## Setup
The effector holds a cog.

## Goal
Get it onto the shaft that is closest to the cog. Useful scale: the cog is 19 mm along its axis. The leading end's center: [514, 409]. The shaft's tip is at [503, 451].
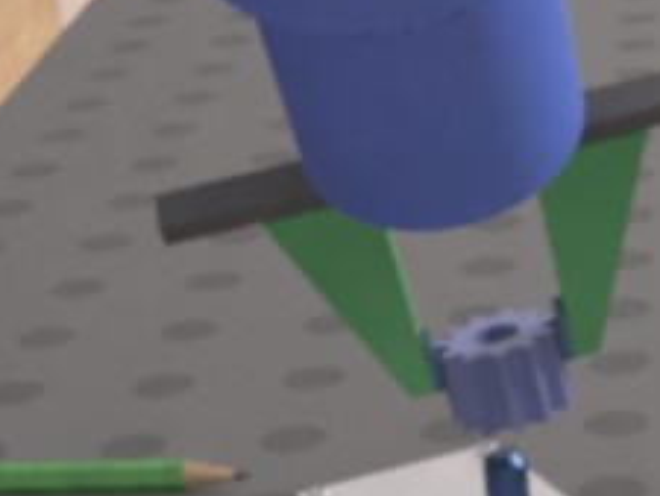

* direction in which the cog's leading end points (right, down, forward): [0.21, 0.88, 0.42]
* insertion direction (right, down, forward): [0.06, 0.91, 0.42]
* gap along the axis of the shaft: 9.8 mm
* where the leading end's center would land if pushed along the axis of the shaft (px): [517, 448]
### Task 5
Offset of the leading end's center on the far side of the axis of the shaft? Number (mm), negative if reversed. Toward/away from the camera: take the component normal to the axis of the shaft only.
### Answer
0.9
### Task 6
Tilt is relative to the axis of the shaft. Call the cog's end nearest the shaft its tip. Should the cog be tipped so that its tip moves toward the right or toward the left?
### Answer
Its tip should move toward the left.
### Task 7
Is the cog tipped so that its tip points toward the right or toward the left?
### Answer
Its tip points toward the right.
